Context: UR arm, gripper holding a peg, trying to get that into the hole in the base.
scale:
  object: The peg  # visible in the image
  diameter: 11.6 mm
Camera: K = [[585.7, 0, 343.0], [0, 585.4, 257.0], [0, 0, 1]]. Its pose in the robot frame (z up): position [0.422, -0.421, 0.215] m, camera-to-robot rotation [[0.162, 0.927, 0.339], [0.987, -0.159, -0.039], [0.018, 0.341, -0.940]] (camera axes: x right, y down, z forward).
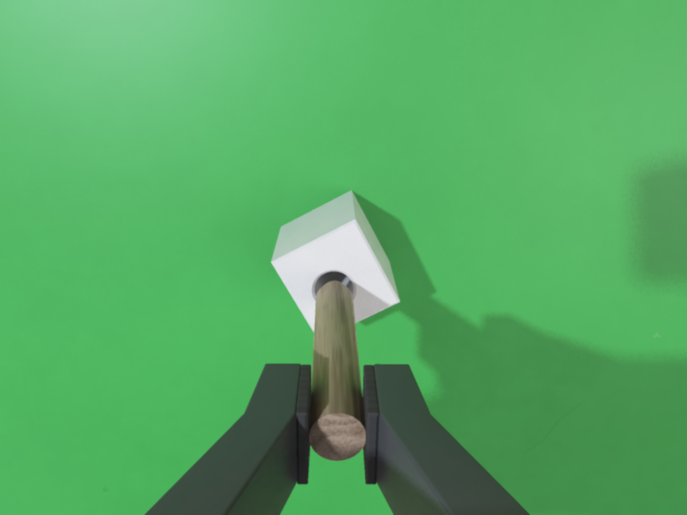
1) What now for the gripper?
It's lined up and straight, so guide it straight in.
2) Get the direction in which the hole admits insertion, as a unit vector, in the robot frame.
[0.00, 0.00, -1.00]
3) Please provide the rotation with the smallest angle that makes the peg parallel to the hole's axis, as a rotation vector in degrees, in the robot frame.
[0, 0, 0]
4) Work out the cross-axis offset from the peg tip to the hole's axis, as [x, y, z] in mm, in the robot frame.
[0.4, -0.1, 0.0]
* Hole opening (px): (334, 290)
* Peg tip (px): (334, 290)
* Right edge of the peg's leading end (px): (345, 290)
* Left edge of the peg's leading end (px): (322, 291)
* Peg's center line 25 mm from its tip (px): (334, 326)
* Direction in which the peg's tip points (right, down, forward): [-0.02, -0.34, 0.94]
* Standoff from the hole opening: 1.3 mm
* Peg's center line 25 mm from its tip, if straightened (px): (334, 325)
